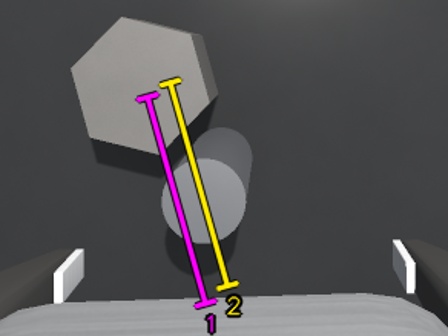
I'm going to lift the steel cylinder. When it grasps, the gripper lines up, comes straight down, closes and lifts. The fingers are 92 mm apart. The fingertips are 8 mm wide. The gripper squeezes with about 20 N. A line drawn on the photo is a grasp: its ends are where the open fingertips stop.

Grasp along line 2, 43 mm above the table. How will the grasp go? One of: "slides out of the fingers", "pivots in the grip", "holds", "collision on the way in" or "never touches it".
holds
